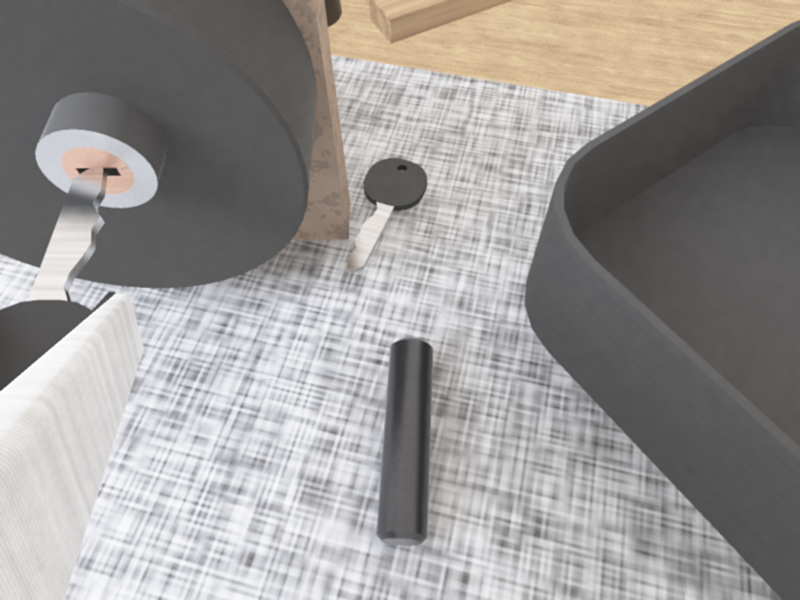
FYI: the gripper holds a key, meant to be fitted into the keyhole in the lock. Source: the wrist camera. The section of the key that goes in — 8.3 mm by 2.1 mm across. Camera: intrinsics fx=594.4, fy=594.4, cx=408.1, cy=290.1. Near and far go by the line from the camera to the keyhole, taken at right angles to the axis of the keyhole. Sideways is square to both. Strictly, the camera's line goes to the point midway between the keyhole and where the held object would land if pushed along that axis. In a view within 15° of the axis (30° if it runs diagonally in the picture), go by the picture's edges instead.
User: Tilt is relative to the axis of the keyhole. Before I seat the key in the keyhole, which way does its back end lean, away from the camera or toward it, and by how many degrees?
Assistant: Away from the camera, by 2 degrees.
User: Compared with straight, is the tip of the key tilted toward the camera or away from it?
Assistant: The tip is tilted 2° toward the camera.
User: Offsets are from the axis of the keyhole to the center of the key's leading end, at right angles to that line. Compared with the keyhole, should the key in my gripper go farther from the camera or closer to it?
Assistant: It should go farther from the camera.
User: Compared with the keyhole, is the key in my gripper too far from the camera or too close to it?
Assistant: It's too close to the camera.
